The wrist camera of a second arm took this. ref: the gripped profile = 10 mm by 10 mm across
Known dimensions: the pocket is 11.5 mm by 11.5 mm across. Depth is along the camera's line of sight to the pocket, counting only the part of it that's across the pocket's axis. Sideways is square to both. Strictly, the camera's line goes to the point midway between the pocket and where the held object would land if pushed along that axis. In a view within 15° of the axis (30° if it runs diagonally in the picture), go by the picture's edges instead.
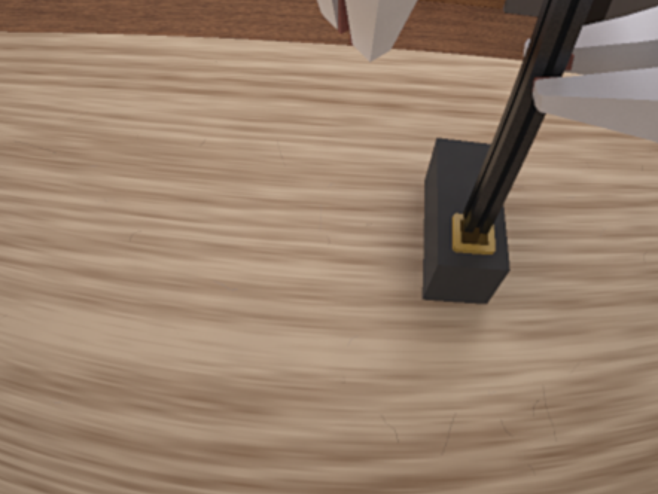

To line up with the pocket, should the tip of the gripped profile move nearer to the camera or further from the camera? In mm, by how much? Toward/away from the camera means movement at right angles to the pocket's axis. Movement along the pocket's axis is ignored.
nearer, 4.0 mm
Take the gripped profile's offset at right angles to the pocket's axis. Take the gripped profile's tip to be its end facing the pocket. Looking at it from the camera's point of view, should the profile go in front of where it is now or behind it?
front
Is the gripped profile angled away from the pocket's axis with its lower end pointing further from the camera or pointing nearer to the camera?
nearer
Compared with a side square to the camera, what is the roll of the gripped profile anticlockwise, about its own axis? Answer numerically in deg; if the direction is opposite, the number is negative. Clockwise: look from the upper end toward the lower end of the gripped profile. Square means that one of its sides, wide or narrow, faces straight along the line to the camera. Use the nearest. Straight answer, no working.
24
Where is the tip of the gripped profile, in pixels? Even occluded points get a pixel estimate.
(475, 223)
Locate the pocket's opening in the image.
(474, 232)
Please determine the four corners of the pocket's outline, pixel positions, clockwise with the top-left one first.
(459, 219), (487, 221), (488, 245), (460, 243)
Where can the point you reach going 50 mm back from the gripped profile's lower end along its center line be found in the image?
(515, 133)
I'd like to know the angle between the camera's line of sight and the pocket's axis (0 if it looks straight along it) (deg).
36 degrees
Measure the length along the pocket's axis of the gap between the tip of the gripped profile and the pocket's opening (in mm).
0.5 mm
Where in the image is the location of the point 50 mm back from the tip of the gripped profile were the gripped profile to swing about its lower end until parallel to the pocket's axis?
(512, 139)
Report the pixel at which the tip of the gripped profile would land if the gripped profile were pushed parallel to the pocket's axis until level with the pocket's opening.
(475, 224)
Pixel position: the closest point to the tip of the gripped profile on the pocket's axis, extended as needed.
(474, 231)
